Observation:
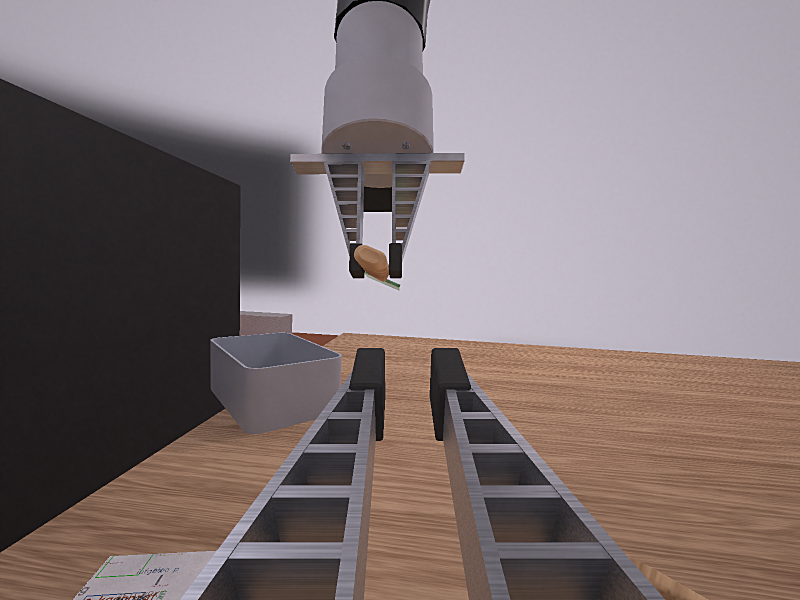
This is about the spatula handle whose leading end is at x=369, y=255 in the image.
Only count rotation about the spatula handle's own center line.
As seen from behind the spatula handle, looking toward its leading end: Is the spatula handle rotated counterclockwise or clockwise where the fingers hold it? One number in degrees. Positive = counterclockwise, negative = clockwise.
23.0

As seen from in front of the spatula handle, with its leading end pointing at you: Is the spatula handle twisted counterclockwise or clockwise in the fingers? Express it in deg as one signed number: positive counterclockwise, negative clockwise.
-23.0

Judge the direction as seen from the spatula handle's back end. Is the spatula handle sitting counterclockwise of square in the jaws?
Yes

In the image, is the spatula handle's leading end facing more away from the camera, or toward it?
Toward

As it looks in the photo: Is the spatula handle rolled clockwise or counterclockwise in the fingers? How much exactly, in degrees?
23.0 deg clockwise
